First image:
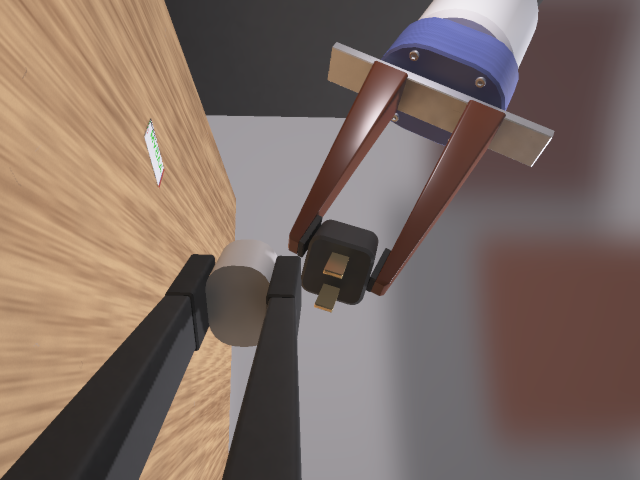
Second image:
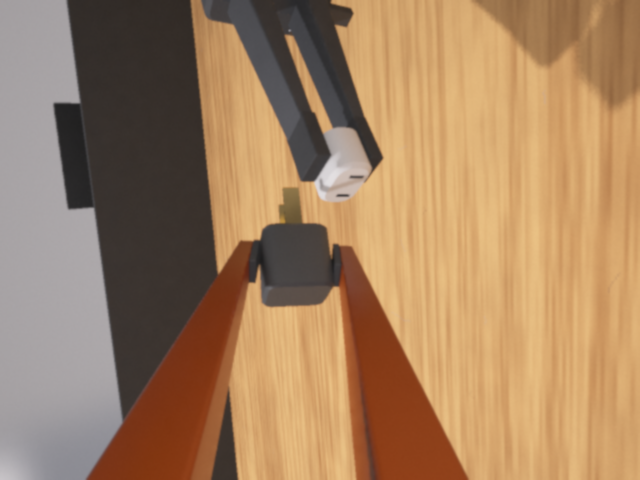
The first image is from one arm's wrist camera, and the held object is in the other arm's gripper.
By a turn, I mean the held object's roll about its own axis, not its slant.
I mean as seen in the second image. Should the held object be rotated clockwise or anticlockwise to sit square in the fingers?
Anticlockwise
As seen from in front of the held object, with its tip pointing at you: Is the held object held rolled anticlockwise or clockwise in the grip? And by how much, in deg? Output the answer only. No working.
7 degrees anticlockwise
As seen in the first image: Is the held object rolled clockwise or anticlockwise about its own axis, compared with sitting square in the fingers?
Anticlockwise
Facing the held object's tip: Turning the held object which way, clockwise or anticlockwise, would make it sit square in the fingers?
Clockwise
